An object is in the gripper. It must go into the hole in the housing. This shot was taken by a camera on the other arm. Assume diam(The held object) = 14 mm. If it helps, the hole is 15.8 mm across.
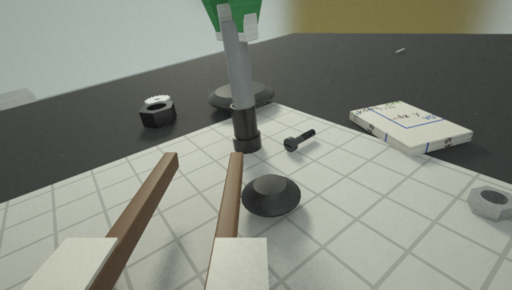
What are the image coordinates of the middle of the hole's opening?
(242, 104)
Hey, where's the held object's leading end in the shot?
(244, 104)
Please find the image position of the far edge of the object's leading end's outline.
(243, 100)
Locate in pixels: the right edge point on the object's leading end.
(255, 102)
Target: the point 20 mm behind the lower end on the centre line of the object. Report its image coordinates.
(239, 72)
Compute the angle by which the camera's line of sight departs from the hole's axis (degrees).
70
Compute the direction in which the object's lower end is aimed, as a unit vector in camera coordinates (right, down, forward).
[0.12, 0.87, 0.48]
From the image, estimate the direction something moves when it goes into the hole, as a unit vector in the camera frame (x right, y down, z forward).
[0.10, 0.86, 0.50]
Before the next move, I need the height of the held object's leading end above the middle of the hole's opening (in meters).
0.0099
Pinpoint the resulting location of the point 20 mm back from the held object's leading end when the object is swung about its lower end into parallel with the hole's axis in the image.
(240, 72)
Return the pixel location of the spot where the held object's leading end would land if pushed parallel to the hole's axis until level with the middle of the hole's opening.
(246, 118)
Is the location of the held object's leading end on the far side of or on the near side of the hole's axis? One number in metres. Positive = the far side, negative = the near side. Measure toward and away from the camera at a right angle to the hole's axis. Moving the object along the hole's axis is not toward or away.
-0.0265
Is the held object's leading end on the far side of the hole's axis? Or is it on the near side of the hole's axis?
Near side
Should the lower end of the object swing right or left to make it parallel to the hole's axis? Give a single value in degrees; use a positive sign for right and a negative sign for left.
-1
